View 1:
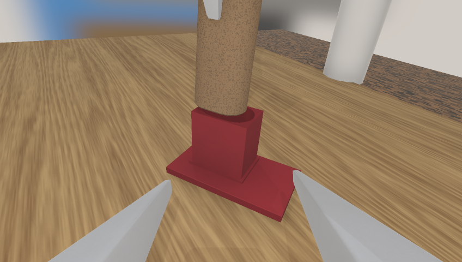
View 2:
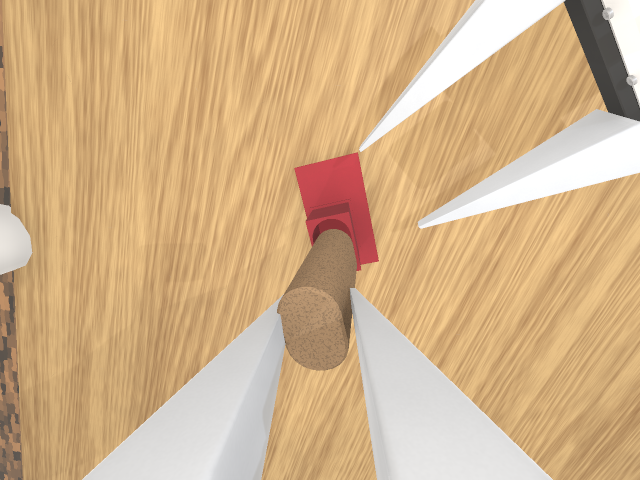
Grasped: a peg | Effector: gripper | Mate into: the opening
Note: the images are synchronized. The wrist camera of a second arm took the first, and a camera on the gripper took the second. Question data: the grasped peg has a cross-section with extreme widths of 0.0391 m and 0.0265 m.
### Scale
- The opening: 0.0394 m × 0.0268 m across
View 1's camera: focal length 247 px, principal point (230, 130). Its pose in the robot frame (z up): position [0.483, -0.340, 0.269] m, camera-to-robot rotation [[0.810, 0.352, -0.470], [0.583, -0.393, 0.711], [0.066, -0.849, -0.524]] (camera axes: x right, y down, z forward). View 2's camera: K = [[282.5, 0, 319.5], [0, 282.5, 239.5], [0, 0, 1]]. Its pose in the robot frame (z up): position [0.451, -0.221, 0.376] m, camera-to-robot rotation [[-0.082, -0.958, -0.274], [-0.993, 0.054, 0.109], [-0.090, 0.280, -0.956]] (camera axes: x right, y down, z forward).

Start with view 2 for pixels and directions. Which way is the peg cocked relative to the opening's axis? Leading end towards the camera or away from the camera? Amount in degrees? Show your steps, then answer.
If it were straight, the peg would be seen about 20° from end-on
It's seen about 21° from end-on
Its back end leans 21 - 20 = 1° away from the camera, so its leading end points towards the camera
Answer: 1° towards

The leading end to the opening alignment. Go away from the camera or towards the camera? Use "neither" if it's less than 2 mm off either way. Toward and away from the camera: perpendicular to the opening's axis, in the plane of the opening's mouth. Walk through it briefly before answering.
View 2: leading end at (336, 255), opening at (333, 246)
View 1: leading end at (220, 106), opening at (228, 110)
Let g be the gap along the axis, d the offset away from view 2's camera, and s the offset to the right in view 2
s ≈ 2.5 mm
In view 2 it looks 6.2 mm out along the axis: 0.3 g + 0.95 d - 0.02 s = 6.2
In view 1 it looks 2.8 mm out along the axis: 0.89 g + 0.32 d - 0.32 s = 2.8
Solving: g = 1.9 mm, d = 6.0 mm
Answer: Towards

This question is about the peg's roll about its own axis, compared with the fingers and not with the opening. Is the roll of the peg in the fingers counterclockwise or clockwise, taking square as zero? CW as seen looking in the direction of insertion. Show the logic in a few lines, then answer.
Across its leading end, its midline runs from (319, 258) to (353, 252)
Square in the fingers, that would run from (319, 256) to (353, 254)
So it's rolled about 8° counterclockwise
Answer: Counterclockwise

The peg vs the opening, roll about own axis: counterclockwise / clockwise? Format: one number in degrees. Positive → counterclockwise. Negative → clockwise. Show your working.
Across its leading end, its midline runs from (319, 258) to (353, 252)
Matched to the opening, that would run from (319, 258) to (353, 252)
So it's rolled about 0°
Answer: 0

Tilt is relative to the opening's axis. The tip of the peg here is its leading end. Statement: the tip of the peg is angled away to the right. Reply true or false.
true

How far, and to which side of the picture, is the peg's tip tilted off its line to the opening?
4° to the right

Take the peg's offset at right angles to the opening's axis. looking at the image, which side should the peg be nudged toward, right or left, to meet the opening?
left

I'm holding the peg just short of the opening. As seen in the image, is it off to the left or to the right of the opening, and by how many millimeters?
To the right, 2.5 mm
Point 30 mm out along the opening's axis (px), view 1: (230, 70)
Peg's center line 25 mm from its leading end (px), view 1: (223, 72)
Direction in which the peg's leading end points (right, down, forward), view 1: [-0.10, 0.88, 0.47]
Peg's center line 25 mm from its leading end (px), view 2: (331, 269)
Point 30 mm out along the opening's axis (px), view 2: (331, 261)
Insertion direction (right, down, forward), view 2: [0.09, -0.28, 0.96]
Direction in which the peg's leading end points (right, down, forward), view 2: [0.16, -0.29, 0.94]
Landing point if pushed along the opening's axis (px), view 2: (336, 254)
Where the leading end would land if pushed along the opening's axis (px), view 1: (220, 108)
